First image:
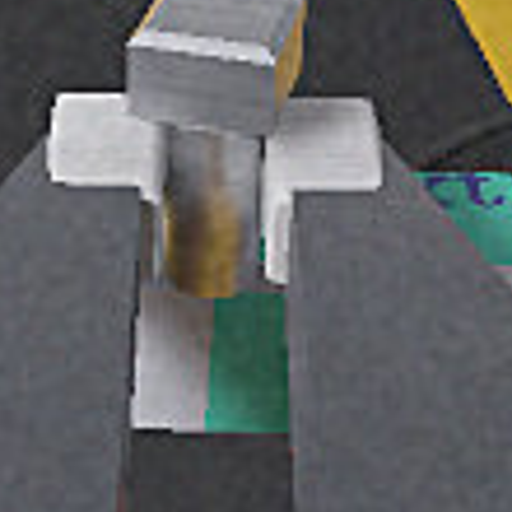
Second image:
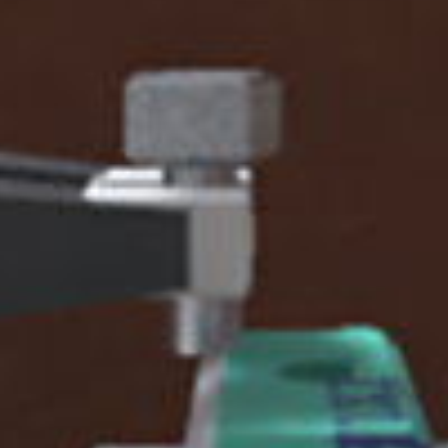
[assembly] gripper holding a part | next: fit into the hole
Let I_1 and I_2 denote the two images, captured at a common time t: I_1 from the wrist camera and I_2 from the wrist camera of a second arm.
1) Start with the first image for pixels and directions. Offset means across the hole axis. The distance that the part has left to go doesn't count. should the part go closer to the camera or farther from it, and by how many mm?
farther from the camera, 12.5 mm
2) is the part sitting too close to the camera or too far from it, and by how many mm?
too close to the camera, 12.5 mm
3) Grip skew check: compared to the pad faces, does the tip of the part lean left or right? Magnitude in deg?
0 degrees
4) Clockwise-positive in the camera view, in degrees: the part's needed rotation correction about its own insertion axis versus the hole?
-14°
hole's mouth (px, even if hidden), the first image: (315, 203)
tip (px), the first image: (209, 269)
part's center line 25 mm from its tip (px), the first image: (218, 35)
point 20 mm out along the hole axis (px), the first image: (332, 28)
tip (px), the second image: (208, 345)
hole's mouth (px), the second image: (328, 371)
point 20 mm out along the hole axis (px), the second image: (327, 160)
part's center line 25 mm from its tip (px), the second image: (204, 98)
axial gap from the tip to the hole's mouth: 0.2 mm
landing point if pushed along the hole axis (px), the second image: (208, 347)
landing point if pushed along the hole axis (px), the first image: (209, 270)
